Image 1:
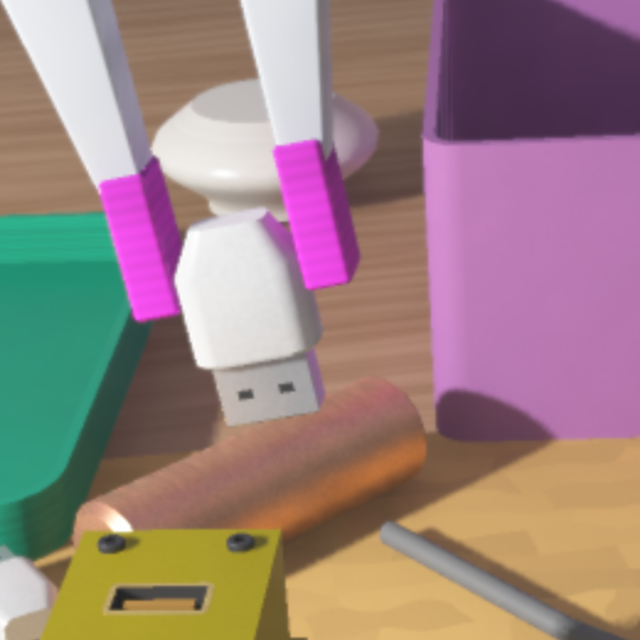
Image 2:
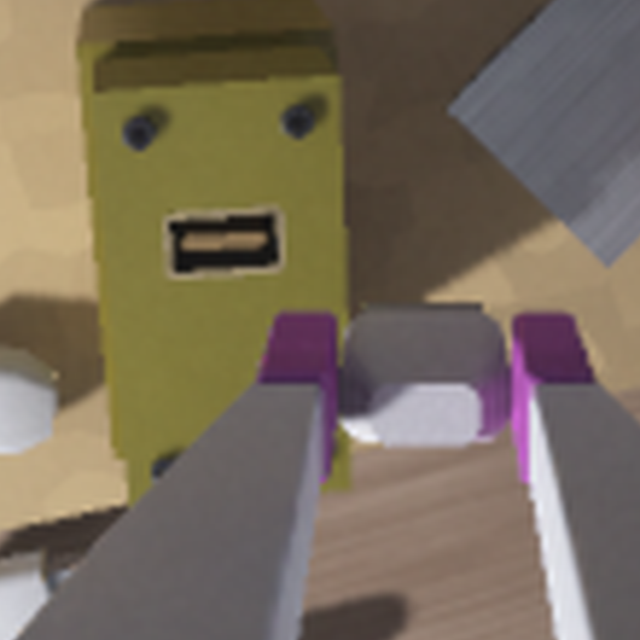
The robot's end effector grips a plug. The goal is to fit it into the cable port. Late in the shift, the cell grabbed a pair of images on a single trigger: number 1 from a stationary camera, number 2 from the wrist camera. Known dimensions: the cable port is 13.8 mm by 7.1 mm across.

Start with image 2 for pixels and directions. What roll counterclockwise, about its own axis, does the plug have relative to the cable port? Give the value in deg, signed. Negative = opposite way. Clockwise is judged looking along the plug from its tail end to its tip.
-1
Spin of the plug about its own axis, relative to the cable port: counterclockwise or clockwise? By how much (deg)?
clockwise, 1°
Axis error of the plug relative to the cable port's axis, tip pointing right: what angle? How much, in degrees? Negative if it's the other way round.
8
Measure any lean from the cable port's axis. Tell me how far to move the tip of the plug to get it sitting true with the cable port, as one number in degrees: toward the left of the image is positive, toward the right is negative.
8°
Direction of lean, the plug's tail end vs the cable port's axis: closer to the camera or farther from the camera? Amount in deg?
closer, 7°
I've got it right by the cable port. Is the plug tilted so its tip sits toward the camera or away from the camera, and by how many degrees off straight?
Tip away from the camera, 7°
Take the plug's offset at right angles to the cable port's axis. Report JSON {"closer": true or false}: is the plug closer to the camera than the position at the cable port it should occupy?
{"closer": false}
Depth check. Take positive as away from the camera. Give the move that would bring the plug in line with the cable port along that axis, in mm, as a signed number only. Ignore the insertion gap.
-8
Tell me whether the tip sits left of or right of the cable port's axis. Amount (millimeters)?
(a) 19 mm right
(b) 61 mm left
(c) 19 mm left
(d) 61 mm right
a
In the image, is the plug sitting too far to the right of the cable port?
Yes
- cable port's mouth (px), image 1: [158, 598]
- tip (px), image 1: [277, 411]
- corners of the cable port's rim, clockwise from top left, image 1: [117, 586], [208, 586], [201, 610], [108, 611]
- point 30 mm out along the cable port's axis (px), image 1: [136, 414]
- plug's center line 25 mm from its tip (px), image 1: [233, 240]
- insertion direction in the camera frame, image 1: [0.06, 0.87, 0.49]
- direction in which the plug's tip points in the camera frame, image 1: [0.22, 0.89, 0.40]
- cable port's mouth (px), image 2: [224, 243]
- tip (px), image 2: [423, 330]
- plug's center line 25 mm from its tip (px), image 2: [425, 404]
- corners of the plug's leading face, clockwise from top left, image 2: [364, 303], [482, 303], [481, 358], [365, 357]
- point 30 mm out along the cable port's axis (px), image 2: [241, 324]
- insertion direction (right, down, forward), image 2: [-0.08, -0.37, 0.93]
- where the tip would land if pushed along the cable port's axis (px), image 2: [380, 246]
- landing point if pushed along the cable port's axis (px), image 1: [293, 604]
